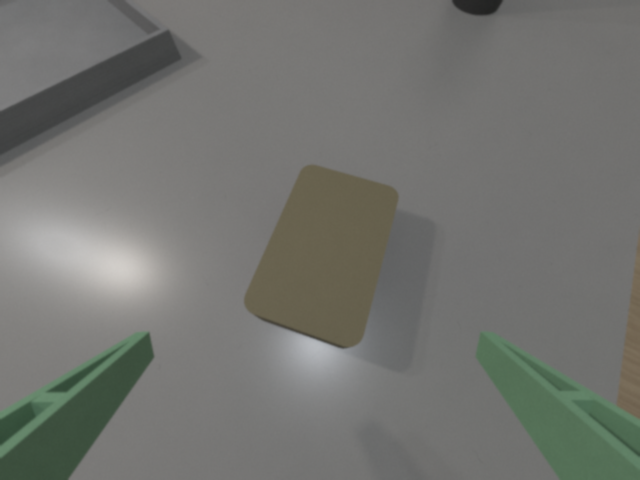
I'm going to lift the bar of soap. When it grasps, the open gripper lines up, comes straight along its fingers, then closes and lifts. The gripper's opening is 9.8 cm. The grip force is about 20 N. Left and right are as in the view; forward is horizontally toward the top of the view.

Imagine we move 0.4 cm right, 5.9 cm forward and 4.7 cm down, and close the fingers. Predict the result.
It's held firmly, and lifts cleanly.

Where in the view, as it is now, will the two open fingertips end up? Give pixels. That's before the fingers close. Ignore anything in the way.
[234, 232] and [413, 233]
